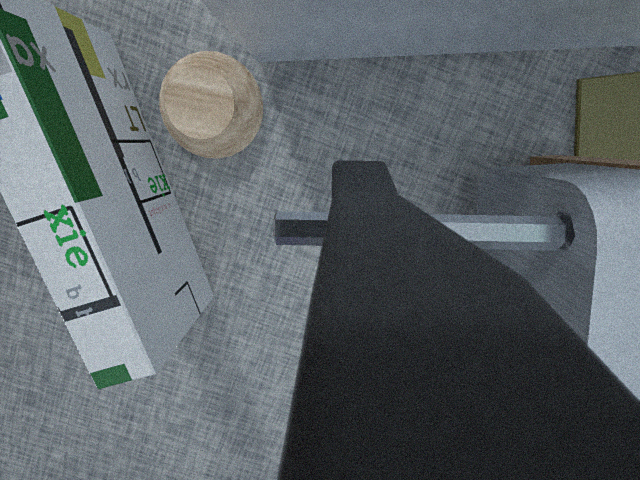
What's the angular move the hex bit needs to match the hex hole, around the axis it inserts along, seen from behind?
17.2 degrees counterclockwise
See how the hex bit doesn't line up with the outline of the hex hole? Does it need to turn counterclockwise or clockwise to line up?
counterclockwise
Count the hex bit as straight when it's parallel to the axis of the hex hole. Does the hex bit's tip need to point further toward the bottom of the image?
No
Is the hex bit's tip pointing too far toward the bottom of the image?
Yes
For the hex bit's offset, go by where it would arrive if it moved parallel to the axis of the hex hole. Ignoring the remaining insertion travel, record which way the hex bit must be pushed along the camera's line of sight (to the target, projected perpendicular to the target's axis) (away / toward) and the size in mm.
Toward, 1 mm
